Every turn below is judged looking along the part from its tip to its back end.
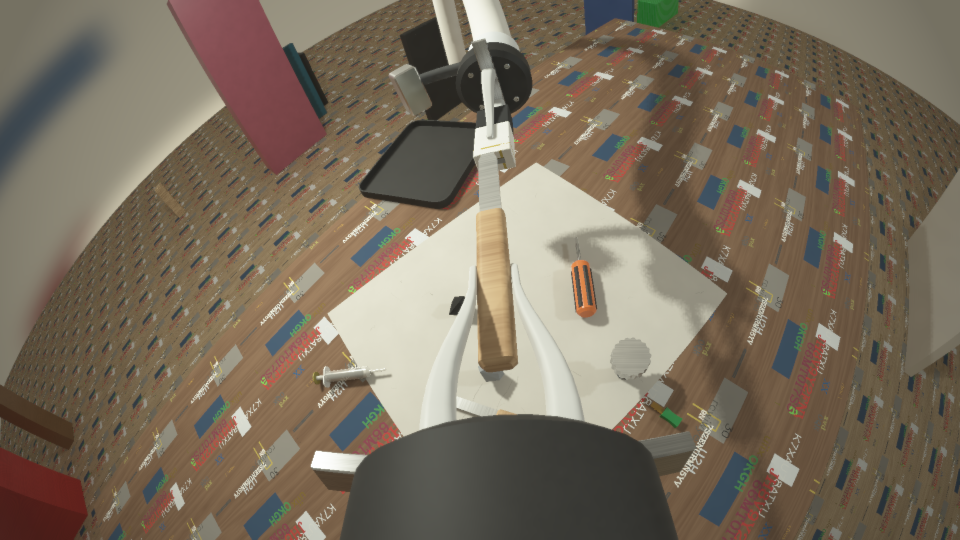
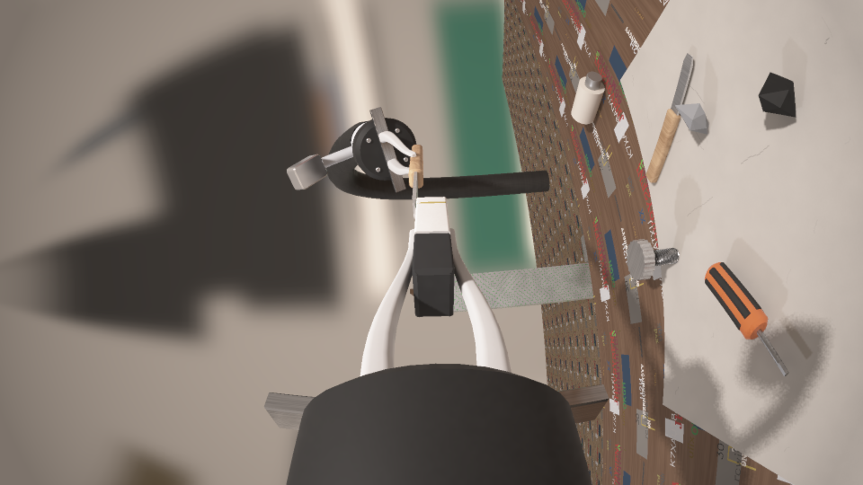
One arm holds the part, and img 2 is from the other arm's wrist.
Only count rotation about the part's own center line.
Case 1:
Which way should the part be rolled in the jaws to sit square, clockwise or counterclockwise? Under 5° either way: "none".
Counterclockwise
